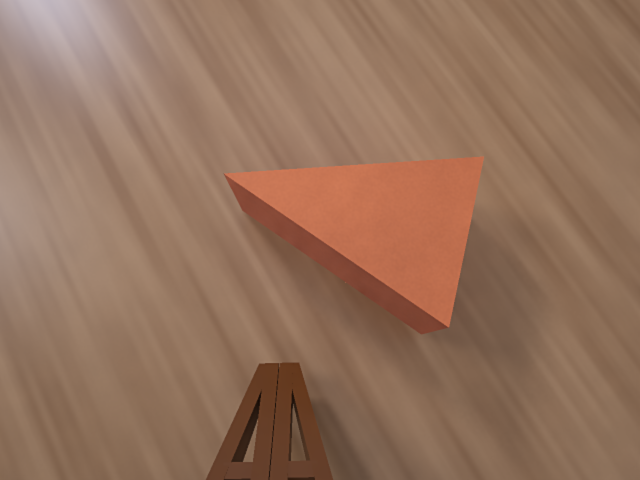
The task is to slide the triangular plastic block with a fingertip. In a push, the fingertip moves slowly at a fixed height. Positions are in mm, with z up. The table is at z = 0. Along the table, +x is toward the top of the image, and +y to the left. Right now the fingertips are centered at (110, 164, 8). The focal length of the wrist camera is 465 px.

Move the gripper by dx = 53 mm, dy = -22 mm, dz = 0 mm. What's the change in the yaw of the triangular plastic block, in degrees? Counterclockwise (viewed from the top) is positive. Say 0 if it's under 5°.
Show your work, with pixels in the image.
The push goes from (279, 368) to (359, 172).
In the image, it goes mostly up.
The center of mass is at (376, 232). Projected to the push's height, it's at (374, 238).
The push's line passes left of the center of mass.
Pushing up, left of the center of mass, turns it clockwise.
Answer: -35
